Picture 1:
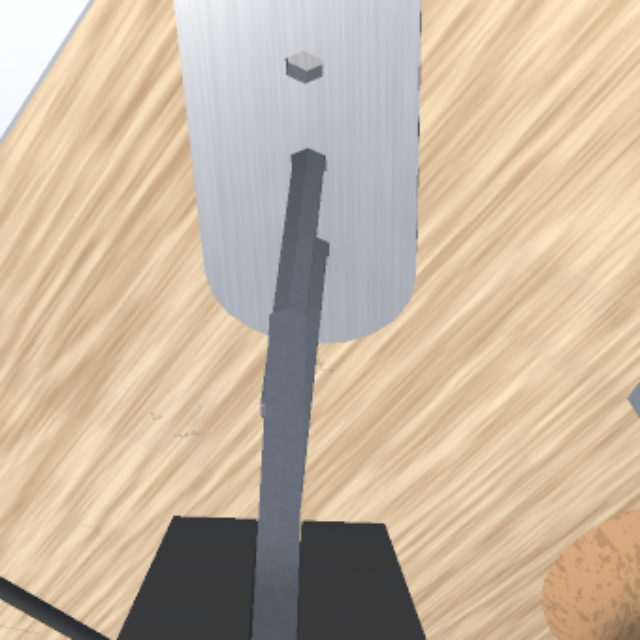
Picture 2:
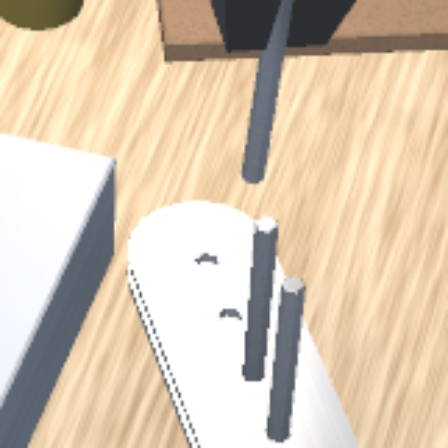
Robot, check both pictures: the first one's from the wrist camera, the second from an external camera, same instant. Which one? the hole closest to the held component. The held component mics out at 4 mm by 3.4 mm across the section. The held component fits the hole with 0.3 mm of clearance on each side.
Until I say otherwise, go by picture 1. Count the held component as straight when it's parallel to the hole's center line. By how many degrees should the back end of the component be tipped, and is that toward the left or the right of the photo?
3°, toward the left.
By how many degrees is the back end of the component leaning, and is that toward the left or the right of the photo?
3°, toward the right.
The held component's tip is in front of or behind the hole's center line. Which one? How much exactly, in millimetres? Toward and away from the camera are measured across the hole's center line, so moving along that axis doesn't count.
2 mm behind
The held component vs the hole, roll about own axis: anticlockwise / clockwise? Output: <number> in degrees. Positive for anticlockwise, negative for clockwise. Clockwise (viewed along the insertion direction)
-4
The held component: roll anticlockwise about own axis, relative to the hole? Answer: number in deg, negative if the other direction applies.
-4
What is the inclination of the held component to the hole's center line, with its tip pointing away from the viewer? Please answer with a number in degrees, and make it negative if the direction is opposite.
1
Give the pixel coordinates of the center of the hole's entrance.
(304, 67)
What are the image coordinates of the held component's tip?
(287, 320)
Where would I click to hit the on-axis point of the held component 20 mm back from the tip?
(280, 498)
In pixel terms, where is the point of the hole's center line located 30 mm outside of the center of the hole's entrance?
(277, 266)
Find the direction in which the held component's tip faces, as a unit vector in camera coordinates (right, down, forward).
[0.00, -0.68, 0.74]
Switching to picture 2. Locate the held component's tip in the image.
(252, 177)
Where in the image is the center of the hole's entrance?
(229, 316)
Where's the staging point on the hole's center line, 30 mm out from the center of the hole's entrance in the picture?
(239, 193)
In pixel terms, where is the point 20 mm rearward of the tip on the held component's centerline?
(267, 84)
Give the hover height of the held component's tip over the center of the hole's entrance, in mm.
35
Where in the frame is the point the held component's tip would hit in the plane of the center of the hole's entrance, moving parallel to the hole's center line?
(240, 322)
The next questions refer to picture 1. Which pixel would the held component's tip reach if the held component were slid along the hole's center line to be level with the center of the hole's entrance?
(317, 81)
